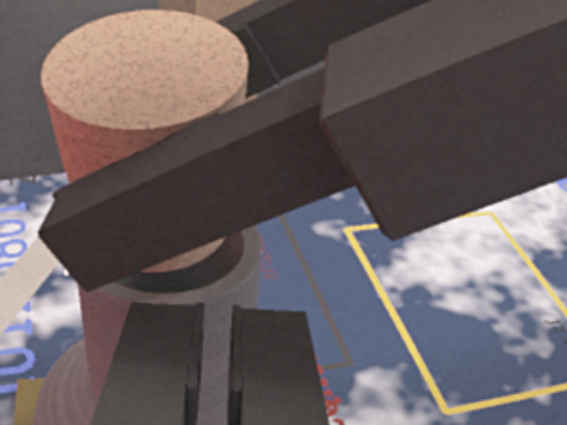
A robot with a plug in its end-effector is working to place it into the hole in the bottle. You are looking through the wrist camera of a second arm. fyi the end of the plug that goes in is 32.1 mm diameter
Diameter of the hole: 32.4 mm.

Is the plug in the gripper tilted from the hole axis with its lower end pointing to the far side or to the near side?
Far side
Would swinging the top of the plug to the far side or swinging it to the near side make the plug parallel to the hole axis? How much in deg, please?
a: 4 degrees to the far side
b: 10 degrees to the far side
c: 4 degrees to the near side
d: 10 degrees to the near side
b
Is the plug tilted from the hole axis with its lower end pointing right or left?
Right
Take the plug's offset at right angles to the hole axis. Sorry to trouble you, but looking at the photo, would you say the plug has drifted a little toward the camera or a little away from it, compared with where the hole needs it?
toward
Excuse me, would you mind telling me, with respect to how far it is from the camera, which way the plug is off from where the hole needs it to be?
Too near the camera
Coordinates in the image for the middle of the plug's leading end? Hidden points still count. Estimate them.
(157, 215)
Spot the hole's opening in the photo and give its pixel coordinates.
(166, 242)
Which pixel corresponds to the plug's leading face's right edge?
(231, 211)
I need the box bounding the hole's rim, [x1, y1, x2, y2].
[90, 199, 244, 293]
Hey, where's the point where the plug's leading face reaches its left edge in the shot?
(83, 220)
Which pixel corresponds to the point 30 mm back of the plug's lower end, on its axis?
(146, 92)
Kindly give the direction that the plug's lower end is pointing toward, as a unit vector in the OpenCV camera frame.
[0.01, 0.63, 0.77]
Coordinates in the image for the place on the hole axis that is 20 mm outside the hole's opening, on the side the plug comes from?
(164, 161)
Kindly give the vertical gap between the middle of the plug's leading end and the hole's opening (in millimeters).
11.1 mm
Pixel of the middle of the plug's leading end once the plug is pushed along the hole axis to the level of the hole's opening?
(158, 260)
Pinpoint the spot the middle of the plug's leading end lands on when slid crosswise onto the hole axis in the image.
(165, 198)
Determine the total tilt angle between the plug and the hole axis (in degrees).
10 degrees
